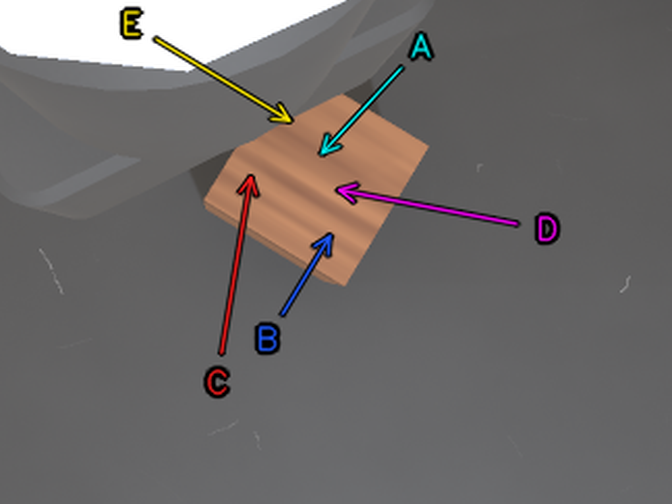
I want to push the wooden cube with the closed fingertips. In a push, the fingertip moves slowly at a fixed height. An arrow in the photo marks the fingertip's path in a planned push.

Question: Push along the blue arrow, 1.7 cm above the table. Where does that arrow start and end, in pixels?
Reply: From (282, 314) to (329, 236)

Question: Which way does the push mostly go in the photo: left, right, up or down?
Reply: up

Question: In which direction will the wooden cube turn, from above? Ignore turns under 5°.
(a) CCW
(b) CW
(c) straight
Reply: a
